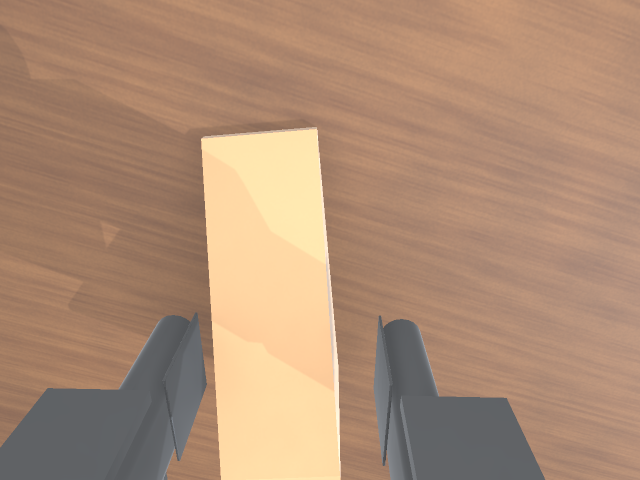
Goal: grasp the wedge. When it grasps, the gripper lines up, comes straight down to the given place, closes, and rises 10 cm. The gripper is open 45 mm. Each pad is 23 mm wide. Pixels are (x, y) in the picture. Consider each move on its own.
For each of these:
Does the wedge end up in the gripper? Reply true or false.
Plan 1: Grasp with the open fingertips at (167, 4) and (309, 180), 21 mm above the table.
false
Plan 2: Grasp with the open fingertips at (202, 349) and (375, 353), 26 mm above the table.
true
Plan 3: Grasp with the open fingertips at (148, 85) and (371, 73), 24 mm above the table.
false
